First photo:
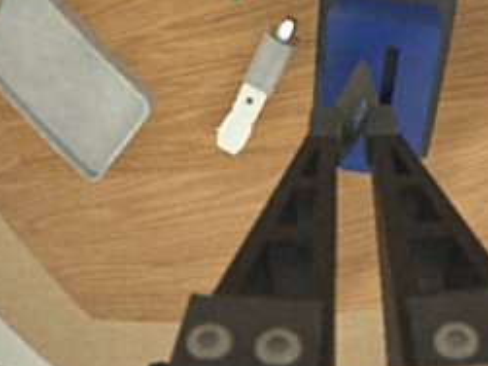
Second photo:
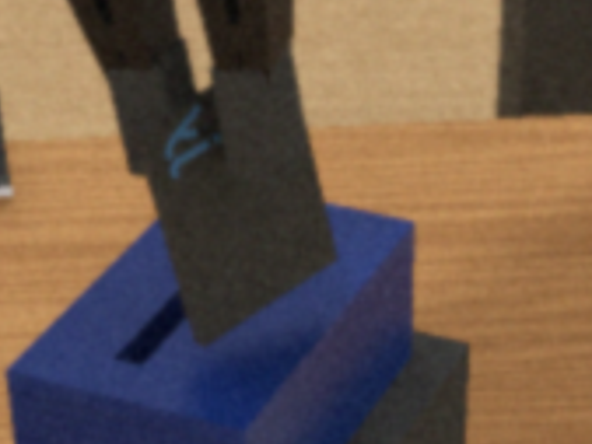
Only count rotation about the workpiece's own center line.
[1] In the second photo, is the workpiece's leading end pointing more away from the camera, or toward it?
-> Away
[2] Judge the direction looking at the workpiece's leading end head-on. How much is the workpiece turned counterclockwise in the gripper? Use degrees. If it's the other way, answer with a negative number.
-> +30
